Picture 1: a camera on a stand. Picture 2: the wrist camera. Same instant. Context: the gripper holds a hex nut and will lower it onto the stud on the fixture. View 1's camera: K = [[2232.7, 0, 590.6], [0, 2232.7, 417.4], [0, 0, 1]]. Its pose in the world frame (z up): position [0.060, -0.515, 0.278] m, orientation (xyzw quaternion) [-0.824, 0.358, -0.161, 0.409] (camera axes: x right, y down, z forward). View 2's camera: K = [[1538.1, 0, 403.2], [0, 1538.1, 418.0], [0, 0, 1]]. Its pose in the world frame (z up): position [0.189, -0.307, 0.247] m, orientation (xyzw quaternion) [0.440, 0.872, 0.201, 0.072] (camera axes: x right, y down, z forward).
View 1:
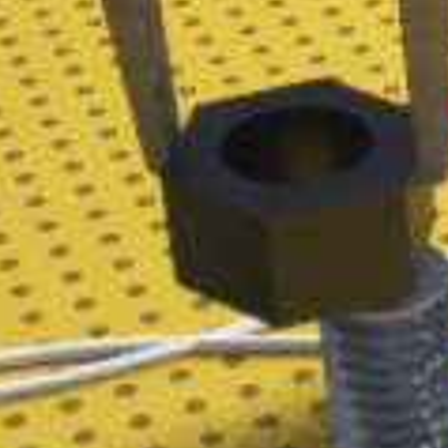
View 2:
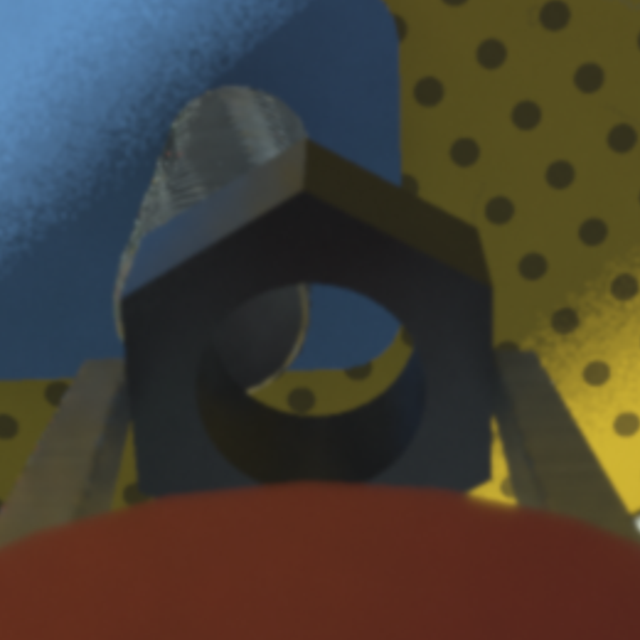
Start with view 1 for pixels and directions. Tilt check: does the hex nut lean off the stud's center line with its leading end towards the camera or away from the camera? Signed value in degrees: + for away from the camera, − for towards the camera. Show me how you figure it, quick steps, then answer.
Leading end at [308, 253]
20 mm back along its center line: [296, 146]
If it were straight, that would be at [295, 147]
The difference has a component of 0.5 px away from the camera
At about 3.26 px/mm, that's 0.5 / 3.26 = 0.2 mm
Its rear end leans asin(0.2 / 20) = 1° that way, so its leading end points towards the camera
Final answer: -1
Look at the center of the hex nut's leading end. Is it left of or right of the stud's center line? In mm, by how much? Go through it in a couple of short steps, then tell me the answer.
Leading end at [308, 253], stud at [383, 272]
Gap along the axis ≈ 2.8 mm
Pushed straight on, it lands at [310, 268]
Its miss has a component of 72.4 px left
Scale that way ≈ 6.17 px/mm
Offset = 72.4 / 6.17 = 11.7 mm
Final answer: 11.7 mm left
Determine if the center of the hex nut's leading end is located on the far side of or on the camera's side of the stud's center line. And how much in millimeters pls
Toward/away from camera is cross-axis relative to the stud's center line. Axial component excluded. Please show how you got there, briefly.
View 1: leading end at [308, 253], stud at [383, 272]
View 2: leading end at [314, 321], stud at [211, 313]
Let g be the gap along the axis, d the offset away from view 1's camera, and s the offset to the right in view 1
s ≈ -11.7 mm
In view 1 it looks 4.2 mm out along the axis: 0.83 g + 0.56 d + 0.01 s = 4.2
In view 2 it looks -1.2 mm out along the axis: 0.36 g + 0.83 d + 0.43 s = -1.2
Solving: g = 3.0 mm, d = 3.3 mm
Final answer: 3.3 mm to the far side
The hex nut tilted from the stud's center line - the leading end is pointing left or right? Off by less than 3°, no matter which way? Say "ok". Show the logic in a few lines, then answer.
Leading end at [308, 253]
20 mm back along its center line: [296, 146]
If it were straight, that would be at [295, 147]
The difference has a component of 1.8 px right
At about 6.42 px/mm, that's 1.8 / 6.42 = 0.3 mm
Its rear end leans asin(0.3 / 20) = 1° that way, so its leading end points left
Final answer: ok
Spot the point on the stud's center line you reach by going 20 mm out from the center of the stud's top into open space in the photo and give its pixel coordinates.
[372, 166]
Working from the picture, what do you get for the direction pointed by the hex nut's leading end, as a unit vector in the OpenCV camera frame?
[0.02, 0.79, 0.61]
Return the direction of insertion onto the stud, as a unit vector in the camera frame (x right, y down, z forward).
[0.03, 0.79, 0.61]
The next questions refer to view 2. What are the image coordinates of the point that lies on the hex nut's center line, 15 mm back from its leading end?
[312, 372]
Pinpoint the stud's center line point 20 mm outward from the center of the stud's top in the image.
[199, 378]
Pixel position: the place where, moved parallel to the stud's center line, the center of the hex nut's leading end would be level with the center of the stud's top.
[314, 313]
